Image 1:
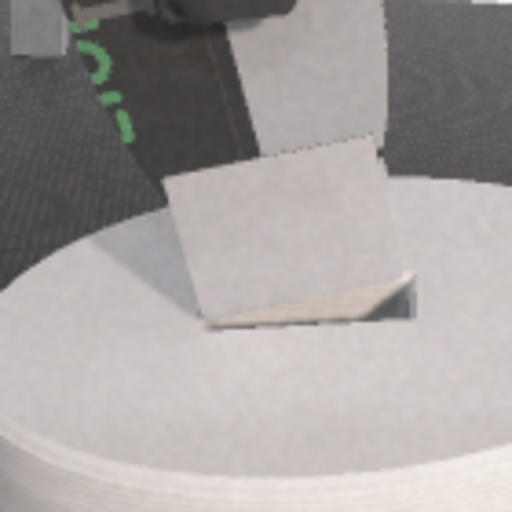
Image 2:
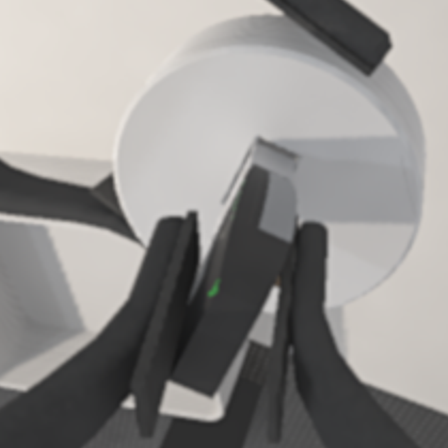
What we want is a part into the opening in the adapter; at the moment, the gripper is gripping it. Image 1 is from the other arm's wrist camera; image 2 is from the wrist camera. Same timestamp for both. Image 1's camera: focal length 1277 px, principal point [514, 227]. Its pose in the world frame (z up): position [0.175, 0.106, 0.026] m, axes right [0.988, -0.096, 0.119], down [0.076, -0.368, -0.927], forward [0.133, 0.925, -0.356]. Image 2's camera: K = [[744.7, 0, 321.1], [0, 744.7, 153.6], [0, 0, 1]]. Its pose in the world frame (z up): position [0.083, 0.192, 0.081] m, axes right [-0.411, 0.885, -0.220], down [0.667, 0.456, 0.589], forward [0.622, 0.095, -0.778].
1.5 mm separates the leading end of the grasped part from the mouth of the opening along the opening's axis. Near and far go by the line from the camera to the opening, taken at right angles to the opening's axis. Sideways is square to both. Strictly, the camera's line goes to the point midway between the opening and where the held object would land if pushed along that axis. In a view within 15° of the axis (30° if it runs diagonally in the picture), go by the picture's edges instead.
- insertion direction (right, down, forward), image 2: [0.15, -0.50, 0.85]
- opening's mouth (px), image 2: [260, 181]
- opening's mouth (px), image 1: [308, 300]

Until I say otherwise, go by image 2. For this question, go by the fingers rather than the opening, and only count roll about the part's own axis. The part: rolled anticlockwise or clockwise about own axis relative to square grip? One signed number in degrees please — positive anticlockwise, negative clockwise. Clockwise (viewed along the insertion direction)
-25
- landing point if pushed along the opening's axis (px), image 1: [309, 301]

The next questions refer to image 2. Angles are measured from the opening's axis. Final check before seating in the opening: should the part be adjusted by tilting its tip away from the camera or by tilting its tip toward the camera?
It should be adjusted by tilting its tip 9° toward the camera.
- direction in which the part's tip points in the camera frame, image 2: [0.04, -0.39, 0.92]

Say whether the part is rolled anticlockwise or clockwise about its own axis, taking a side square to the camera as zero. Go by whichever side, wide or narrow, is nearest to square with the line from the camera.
clockwise

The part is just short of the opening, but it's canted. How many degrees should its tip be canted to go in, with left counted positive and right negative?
-4°

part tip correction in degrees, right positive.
4
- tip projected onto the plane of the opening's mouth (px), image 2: [259, 181]
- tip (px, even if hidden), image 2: [257, 185]
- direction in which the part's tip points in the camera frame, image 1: [0.19, 0.93, 0.33]
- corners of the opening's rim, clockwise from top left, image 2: [258, 138], [298, 158], [262, 221], [224, 202]
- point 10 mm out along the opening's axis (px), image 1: [298, 180]
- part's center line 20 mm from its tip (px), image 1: [242, 32]
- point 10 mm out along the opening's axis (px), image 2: [246, 212]
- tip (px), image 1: [308, 283]
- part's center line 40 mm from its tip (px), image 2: [221, 321]

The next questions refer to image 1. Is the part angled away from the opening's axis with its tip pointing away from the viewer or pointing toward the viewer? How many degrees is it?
toward, 4 degrees

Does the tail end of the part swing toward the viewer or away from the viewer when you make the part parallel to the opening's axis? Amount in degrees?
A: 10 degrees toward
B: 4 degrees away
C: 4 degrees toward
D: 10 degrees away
C
